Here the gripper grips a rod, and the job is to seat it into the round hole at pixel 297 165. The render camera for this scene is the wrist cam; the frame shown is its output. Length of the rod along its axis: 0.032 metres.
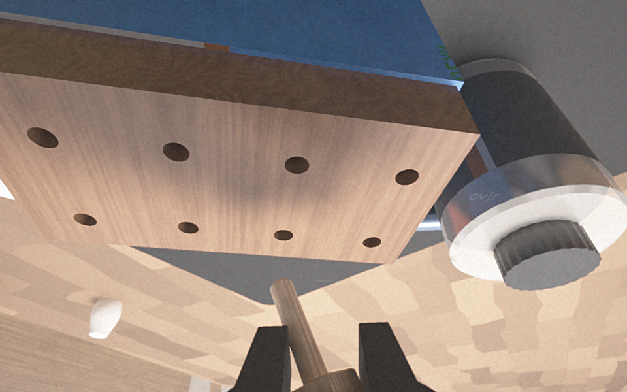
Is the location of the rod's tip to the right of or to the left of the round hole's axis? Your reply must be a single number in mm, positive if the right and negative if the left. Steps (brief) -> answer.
Tip at (279, 282), round hole at (297, 165)
Gap along the axis ≈ 21.7 mm
Pushed straight in, it lands at (282, 209)
Its miss has a component of 12.8 px to the left
Scale that way ≈ 3.97 px/mm
Offset = 12.8 / 3.97 = 3.2 mm
=> -3.2

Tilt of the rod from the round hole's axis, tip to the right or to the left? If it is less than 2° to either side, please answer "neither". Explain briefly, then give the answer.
Tip at (279, 282)
20 mm back along its center line: (312, 369)
If it were straight, that would be at (275, 377)
The difference has a component of 36.5 px to the right
At about 5.11 px/mm, that's 36.5 / 5.11 = 7.1 mm
Its back end leans asin(7.1 / 20) = 21° that way, so its tip points to the left
=> left

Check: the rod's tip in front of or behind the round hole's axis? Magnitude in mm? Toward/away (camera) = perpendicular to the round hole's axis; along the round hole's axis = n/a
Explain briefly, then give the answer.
Tip at (279, 282), round hole at (297, 165)
Gap along the axis ≈ 21.7 mm
Pushed straight in, it lands at (282, 209)
Its miss has a component of 43.7 px away from the viewer
Scale that way ≈ 2.63 px/mm
Offset = 43.7 / 2.63 = 16.6 mm
=> behind, 16.6 mm

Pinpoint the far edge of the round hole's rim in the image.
(296, 174)

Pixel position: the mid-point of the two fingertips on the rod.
(324, 349)

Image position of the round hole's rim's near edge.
(297, 156)

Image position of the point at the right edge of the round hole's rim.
(309, 165)

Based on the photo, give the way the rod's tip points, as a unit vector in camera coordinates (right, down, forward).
[-0.38, -0.71, 0.59]

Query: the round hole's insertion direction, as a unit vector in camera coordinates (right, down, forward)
[-0.02, -0.76, 0.65]

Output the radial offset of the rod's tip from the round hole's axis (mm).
16.9 mm
